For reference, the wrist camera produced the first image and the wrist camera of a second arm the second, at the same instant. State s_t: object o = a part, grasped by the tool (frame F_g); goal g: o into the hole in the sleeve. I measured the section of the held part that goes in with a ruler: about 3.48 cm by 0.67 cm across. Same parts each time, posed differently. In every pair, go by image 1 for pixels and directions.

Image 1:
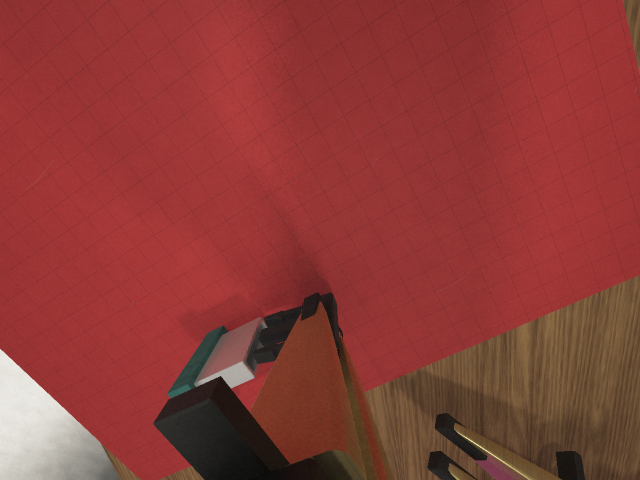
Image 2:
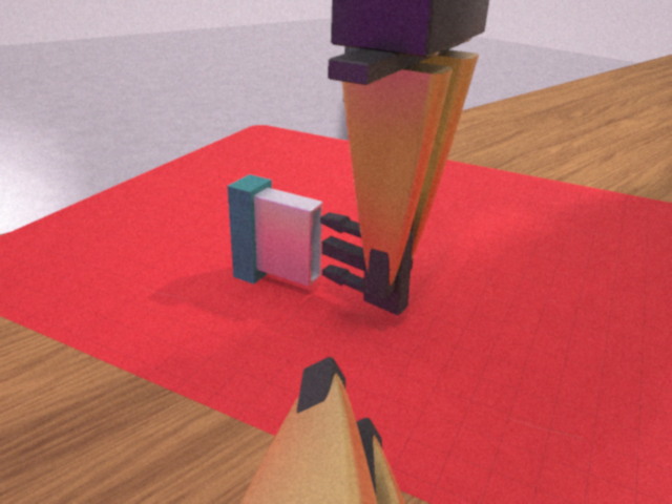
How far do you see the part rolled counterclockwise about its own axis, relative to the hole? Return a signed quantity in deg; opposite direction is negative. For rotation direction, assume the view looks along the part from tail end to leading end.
+3
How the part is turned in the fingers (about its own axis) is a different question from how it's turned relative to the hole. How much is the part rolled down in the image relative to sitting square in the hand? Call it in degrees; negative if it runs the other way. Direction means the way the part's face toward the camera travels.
+3
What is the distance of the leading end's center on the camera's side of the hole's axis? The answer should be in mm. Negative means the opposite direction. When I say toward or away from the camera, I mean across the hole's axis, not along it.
+1.4
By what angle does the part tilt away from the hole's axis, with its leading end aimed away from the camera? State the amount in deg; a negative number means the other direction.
-4
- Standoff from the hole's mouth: 3.7 mm

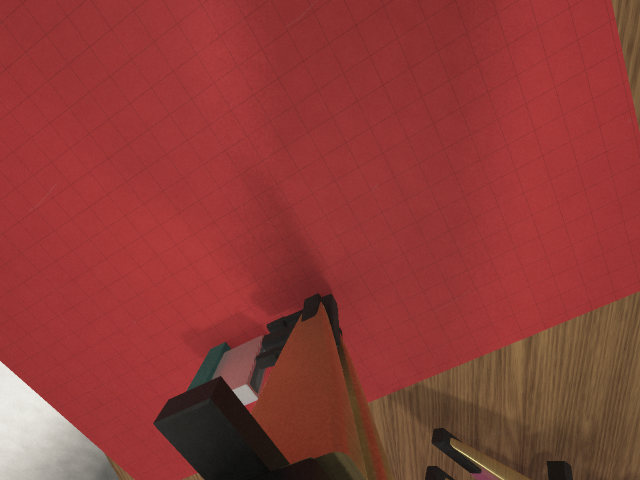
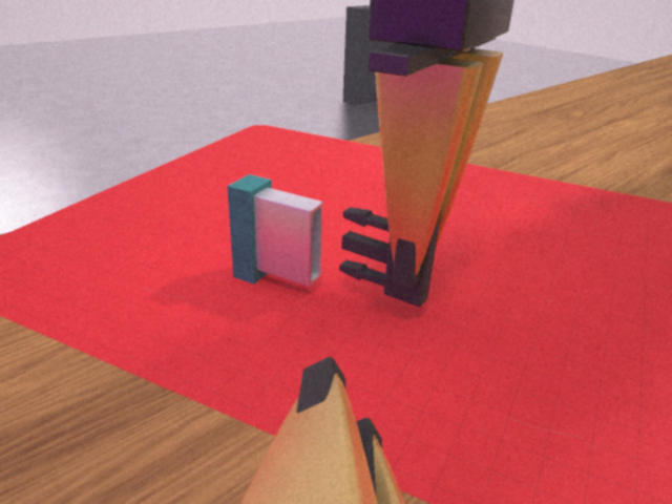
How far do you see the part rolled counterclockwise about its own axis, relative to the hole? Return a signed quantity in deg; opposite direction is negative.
-1
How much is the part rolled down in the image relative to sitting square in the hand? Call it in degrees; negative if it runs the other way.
0
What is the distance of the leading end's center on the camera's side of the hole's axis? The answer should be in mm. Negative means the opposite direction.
+6.3
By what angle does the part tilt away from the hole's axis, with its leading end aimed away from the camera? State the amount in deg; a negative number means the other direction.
-2
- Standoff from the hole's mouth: 9.2 mm

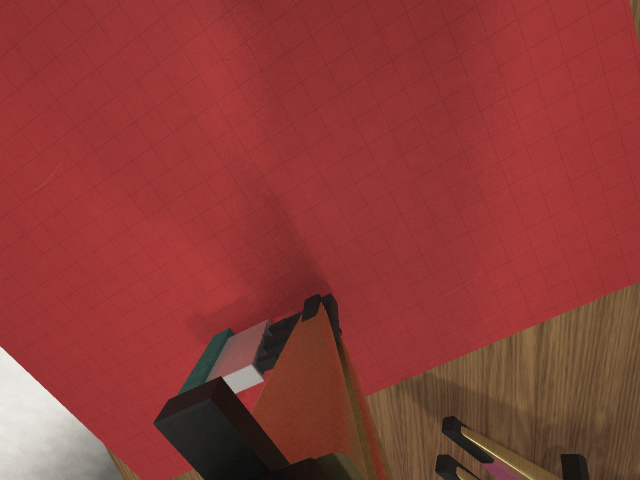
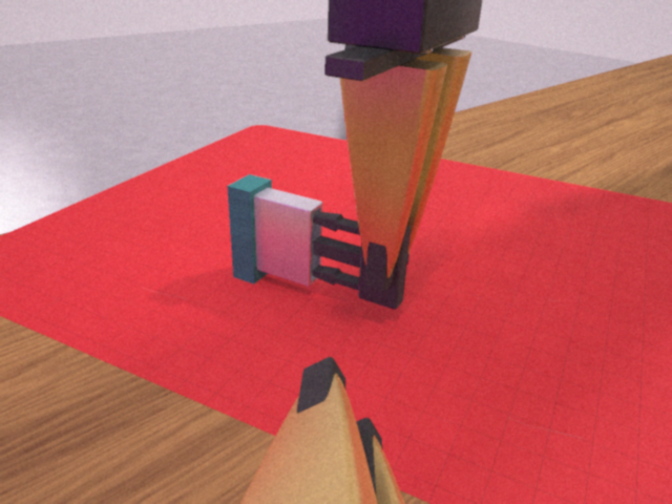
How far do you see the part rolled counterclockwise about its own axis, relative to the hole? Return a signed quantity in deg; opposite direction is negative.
0
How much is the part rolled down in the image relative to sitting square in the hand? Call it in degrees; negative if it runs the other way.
0
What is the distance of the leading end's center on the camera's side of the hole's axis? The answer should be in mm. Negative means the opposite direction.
+0.4
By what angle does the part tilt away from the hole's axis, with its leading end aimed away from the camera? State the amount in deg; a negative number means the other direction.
0
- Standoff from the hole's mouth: 0.2 mm
